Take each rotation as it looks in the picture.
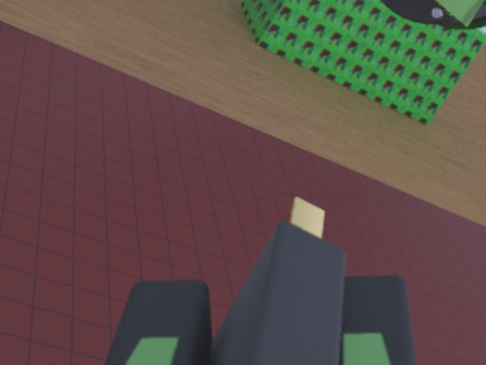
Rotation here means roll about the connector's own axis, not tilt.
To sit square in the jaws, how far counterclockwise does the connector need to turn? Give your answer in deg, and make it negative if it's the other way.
29.3

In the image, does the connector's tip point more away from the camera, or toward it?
Away

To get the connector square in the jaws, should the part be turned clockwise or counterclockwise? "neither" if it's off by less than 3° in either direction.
Counterclockwise
